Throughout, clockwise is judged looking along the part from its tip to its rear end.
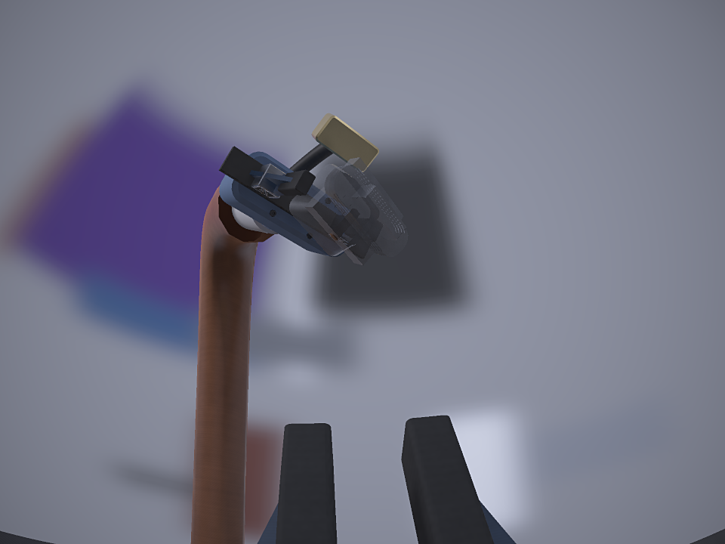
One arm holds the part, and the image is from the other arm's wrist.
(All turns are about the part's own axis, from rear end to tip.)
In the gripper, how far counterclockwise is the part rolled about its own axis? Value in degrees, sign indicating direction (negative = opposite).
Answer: -15
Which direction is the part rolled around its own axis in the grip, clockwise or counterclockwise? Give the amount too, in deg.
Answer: Clockwise, 15°
